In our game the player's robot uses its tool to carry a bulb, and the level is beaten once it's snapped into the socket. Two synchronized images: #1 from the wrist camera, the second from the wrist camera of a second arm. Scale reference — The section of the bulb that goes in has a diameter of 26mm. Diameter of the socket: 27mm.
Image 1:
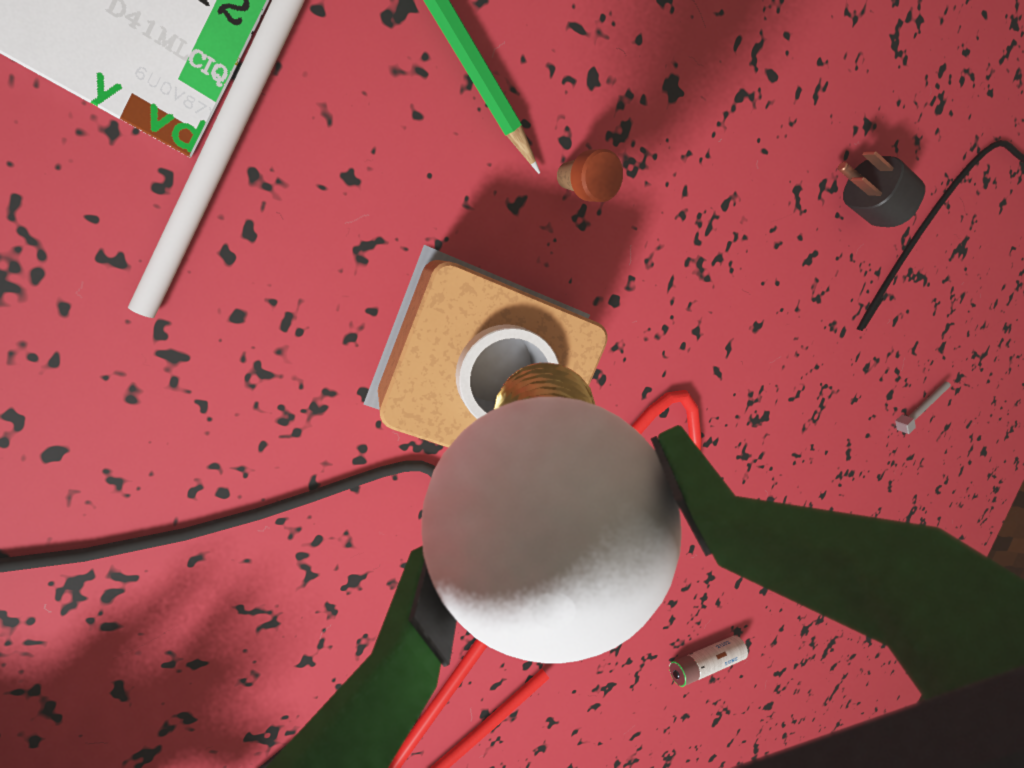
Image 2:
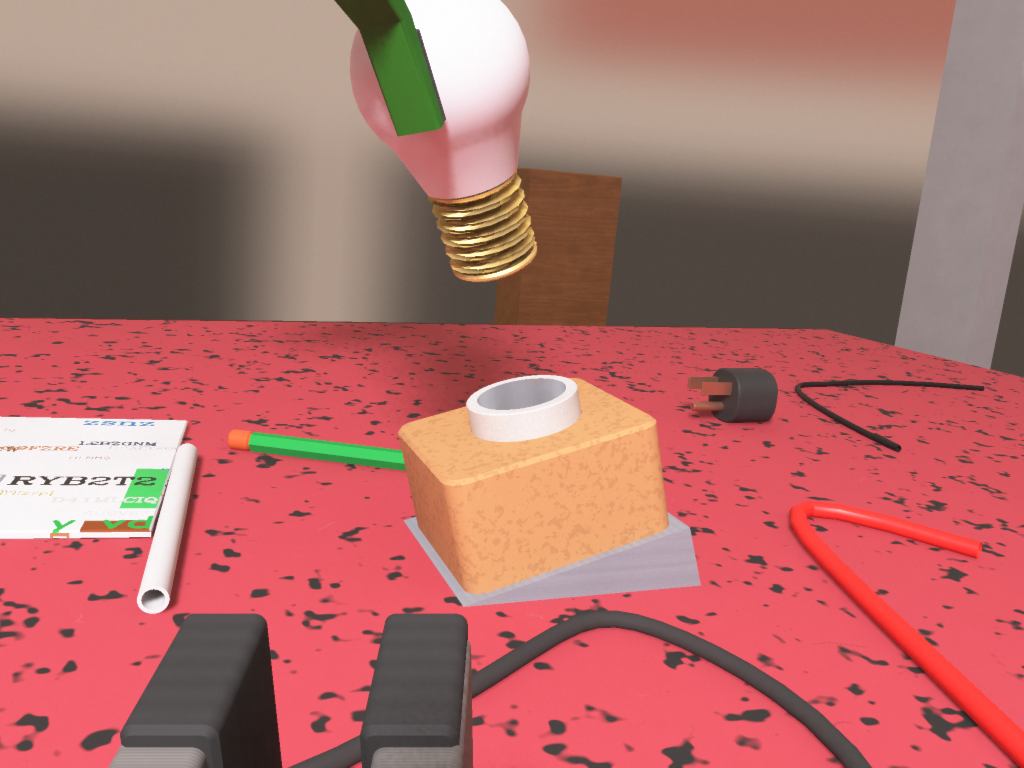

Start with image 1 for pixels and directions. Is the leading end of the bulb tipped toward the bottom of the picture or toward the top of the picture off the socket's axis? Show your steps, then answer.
Leading end at (544, 406)
50 mm back along its center line: (549, 509)
If it were straight, that would be at (620, 473)
The difference has a component of 35.2 px toward the bottom of the picture
At about 5.08 px/mm, that's 35.2 / 5.08 = 6.9 mm
Its back end leans asin(6.9 / 50) = 8° that way, so its leading end points toward the top of the picture
Answer: Up
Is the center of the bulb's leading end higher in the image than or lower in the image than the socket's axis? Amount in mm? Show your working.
Leading end at (544, 406), socket at (511, 379)
Gap along the axis ≈ 40.5 mm
Pushed straight in, it lands at (510, 376)
Its miss has a component of 3.3 px toward the top of the picture
Scale that way ≈ 3.03 px/mm
Offset = 3.3 / 3.03 = 1.1 mm
Answer: 1.1 mm higher
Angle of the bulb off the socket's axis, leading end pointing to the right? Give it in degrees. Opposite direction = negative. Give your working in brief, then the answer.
Leading end at (544, 406)
50 mm back along its center line: (549, 509)
If it were straight, that would be at (620, 473)
The difference has a component of 66.5 px to the left
At about 5.15 px/mm, that's 66.5 / 5.15 = 12.9 mm
Its back end leans asin(12.9 / 50) = 15° that way, so its leading end points to the right
Answer: 15
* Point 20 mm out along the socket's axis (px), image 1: (526, 393)
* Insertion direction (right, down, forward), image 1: [-0.23, -0.21, 0.95]
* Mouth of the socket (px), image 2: (521, 393)
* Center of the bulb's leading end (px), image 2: (495, 260)
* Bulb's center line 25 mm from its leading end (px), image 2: (471, 180)
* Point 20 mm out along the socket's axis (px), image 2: (510, 329)
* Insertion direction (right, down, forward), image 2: [0.16, 0.94, 0.30]
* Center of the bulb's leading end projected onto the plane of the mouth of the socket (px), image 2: (518, 393)
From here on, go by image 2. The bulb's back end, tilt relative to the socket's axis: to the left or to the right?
Left
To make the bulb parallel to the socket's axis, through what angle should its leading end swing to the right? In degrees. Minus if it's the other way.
-6
